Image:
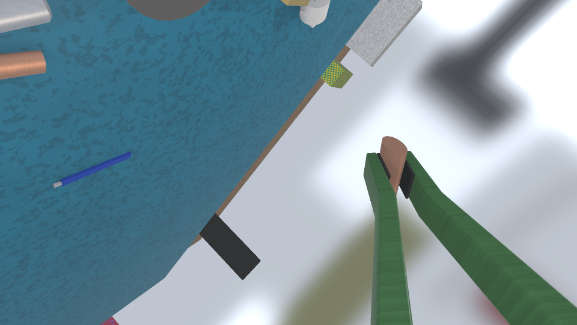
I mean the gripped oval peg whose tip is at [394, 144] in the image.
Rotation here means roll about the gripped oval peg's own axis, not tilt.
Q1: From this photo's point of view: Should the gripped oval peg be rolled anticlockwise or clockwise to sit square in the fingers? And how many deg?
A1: 12 degrees clockwise
